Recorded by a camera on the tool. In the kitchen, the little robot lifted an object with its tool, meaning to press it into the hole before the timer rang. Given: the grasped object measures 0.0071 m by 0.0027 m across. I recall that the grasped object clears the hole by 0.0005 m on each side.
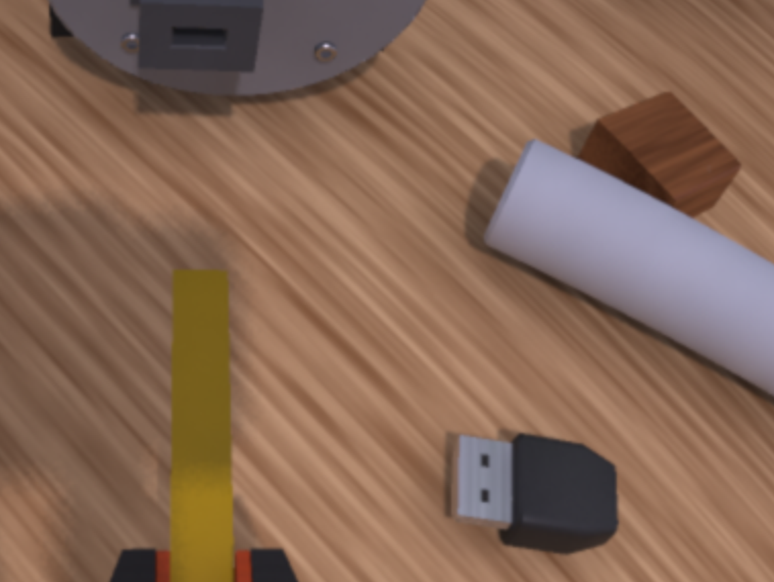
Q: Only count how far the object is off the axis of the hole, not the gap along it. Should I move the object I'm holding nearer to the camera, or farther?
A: I should move it nearer.
